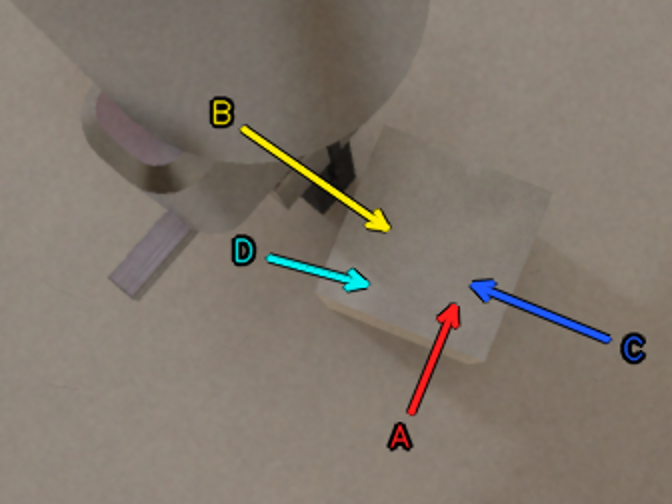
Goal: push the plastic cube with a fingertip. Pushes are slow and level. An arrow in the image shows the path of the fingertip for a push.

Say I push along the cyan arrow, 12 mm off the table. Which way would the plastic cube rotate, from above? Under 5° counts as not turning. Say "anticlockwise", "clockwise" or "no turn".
anticlockwise
